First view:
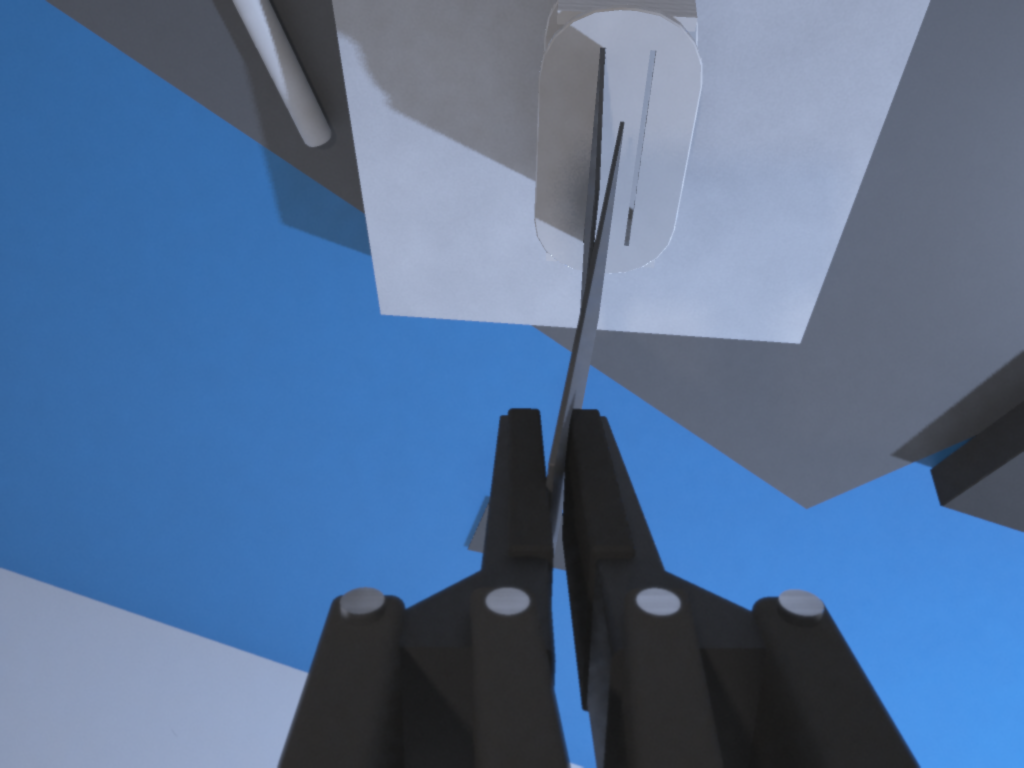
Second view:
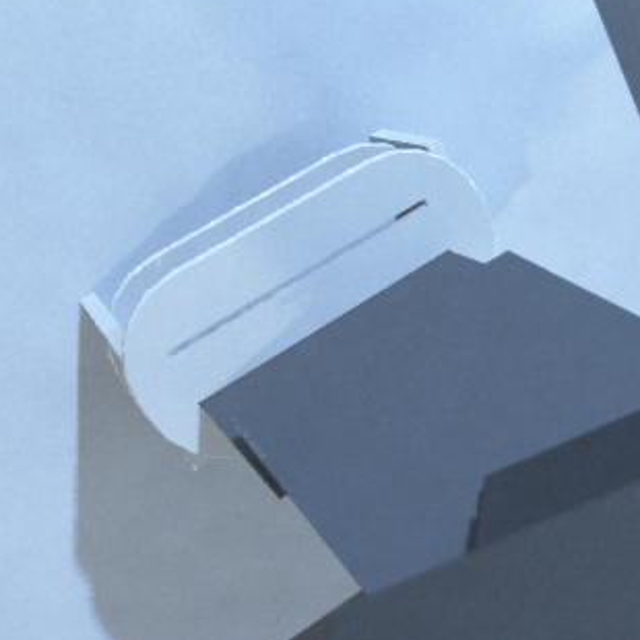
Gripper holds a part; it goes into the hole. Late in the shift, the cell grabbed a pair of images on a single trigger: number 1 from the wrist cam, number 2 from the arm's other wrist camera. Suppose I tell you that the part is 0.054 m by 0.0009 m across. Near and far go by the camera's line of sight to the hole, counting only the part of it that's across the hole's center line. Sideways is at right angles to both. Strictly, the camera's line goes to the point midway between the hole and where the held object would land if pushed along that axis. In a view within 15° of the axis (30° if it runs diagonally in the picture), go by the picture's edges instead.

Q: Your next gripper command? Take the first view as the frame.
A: Tilt the part's rear end 6° right, pivoting on its tip. Shift the part 6.8 mm right and 0.6 mm closer to the camera. Then push it straight in.
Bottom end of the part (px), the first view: [608, 229]
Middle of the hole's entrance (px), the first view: [638, 157]
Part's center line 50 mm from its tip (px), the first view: [575, 395]
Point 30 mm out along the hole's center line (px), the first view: [639, 236]
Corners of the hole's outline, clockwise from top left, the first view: [649, 54], [655, 54], [629, 243], [624, 242]
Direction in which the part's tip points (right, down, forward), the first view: [0.19, -0.73, 0.65]
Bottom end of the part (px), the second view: [374, 332]
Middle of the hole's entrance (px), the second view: [301, 275]
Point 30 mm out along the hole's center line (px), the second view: [354, 305]
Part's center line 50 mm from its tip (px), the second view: [517, 444]
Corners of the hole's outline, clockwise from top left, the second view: [170, 349], [420, 201], [423, 207], [174, 355]
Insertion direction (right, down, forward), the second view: [-0.47, -0.23, 0.86]
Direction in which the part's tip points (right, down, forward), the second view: [-0.50, -0.32, 0.81]
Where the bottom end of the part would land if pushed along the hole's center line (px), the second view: [325, 303]
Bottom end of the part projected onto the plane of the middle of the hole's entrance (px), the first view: [610, 160]

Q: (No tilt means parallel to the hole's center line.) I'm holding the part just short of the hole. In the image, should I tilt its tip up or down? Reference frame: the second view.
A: Down

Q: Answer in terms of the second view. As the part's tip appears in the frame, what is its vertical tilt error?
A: Tip tilted up

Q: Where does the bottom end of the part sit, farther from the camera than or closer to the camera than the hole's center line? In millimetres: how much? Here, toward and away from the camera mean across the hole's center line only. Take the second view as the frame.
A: Farther, 6.5 mm

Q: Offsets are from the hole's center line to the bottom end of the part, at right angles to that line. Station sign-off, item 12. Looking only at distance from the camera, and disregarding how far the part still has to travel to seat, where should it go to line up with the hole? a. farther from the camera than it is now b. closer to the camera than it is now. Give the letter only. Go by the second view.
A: b

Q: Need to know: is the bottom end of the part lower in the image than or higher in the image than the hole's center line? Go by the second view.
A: Lower

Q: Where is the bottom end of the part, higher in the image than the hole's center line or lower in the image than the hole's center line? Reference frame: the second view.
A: Lower
